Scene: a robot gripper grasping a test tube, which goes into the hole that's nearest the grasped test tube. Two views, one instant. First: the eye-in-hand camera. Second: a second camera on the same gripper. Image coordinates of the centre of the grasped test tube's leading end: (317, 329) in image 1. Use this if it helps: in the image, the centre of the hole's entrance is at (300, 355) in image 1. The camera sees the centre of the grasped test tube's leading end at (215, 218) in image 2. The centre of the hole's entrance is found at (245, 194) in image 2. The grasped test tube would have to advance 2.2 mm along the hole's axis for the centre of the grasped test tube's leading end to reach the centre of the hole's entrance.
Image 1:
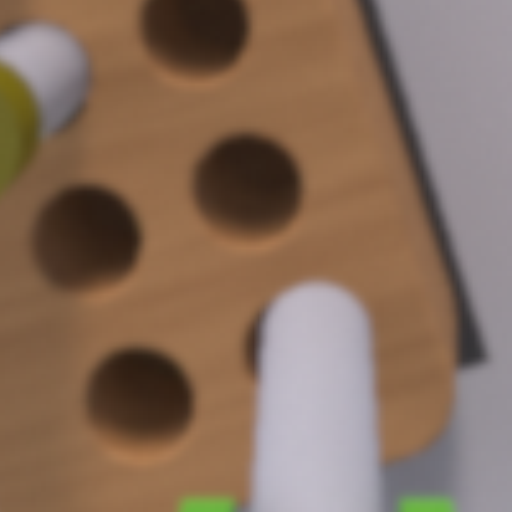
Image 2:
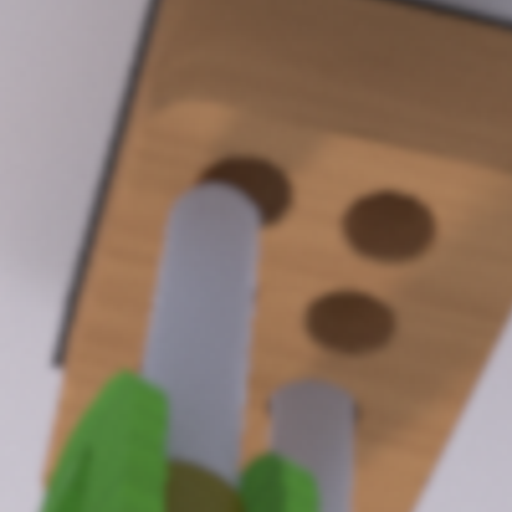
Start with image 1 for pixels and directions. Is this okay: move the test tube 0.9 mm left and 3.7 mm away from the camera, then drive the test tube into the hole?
No. Tilt the test tube's back end 6° left and 7° toward the camera, pivoting on its tip. Then make that move, and push it straight in.
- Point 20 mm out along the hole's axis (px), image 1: (279, 440)
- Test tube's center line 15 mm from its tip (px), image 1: (316, 414)
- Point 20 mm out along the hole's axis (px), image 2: (230, 336)
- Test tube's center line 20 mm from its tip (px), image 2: (199, 339)
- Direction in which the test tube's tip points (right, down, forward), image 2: [0.08, -0.38, 0.92]
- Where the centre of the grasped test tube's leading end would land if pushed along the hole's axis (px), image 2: (216, 204)
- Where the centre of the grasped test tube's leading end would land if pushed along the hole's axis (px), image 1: (318, 321)
